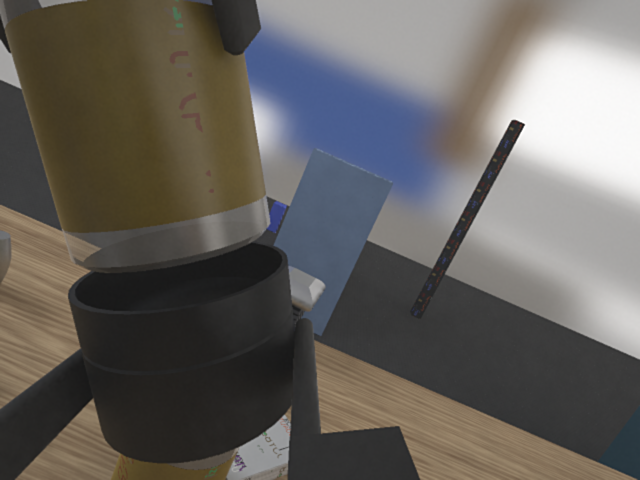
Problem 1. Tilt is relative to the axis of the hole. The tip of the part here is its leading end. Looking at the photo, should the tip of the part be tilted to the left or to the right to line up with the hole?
To the left.

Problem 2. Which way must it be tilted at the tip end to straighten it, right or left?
left

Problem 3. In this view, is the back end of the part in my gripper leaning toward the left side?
Yes

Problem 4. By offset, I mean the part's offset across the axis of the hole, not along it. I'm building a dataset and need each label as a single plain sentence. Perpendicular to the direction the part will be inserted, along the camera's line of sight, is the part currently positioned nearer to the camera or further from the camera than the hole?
It is positioned further from the camera.

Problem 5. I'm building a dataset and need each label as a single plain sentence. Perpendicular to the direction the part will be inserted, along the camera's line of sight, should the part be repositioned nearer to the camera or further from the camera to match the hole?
It should be repositioned nearer to the camera.
